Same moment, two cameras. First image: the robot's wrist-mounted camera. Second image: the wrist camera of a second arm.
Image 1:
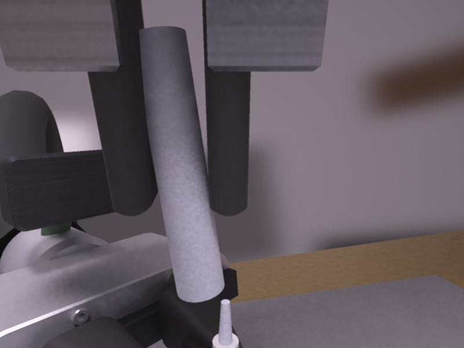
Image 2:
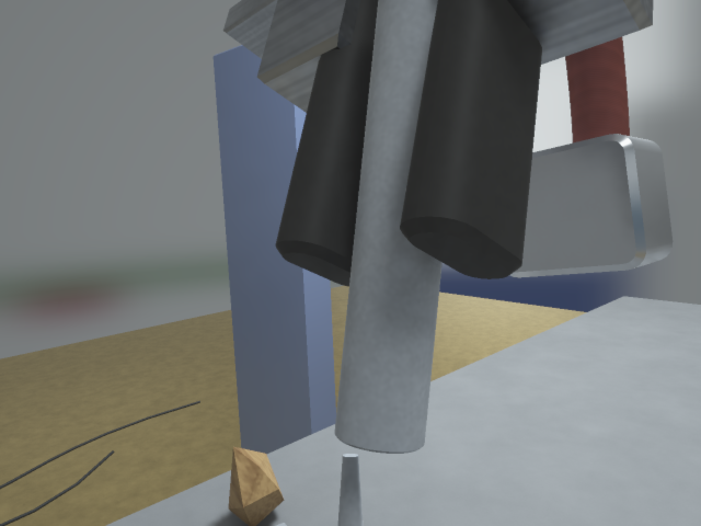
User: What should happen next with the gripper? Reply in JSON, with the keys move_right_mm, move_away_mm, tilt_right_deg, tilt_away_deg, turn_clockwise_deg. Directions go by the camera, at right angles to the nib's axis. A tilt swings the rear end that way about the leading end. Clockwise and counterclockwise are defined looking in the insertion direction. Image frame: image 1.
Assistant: {"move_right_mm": 5.6, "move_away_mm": -1.1, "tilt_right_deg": 8, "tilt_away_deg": 0, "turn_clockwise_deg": 0}
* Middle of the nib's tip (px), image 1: (225, 301)
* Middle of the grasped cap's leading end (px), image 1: (201, 288)
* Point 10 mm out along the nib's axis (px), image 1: (225, 261)
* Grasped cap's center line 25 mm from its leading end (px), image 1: (183, 184)
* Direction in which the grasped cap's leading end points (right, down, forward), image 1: [0.13, 0.97, 0.19]
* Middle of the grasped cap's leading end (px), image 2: (379, 439)
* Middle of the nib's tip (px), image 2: (350, 455)
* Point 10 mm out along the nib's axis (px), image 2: (350, 376)
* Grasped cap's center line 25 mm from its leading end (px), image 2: (399, 235)
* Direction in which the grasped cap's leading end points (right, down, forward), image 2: [-0.10, 0.99, -0.03]
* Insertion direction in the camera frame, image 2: [0.00, 0.99, -0.12]
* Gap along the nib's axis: 2.9 mm
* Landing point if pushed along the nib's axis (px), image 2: (379, 463)
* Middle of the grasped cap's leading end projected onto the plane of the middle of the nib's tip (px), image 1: (201, 300)
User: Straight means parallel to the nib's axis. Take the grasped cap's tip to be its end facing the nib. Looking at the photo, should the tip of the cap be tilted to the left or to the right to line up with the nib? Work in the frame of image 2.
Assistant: To the right.
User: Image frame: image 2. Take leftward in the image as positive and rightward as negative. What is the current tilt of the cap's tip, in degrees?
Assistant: 6°
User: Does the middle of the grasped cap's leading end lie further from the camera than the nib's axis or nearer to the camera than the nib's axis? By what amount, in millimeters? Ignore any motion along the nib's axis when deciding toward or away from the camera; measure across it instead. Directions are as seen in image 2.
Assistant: Nearer, 4.4 mm
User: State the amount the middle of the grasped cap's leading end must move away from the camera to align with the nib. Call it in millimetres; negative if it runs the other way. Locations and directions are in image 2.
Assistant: 4.4
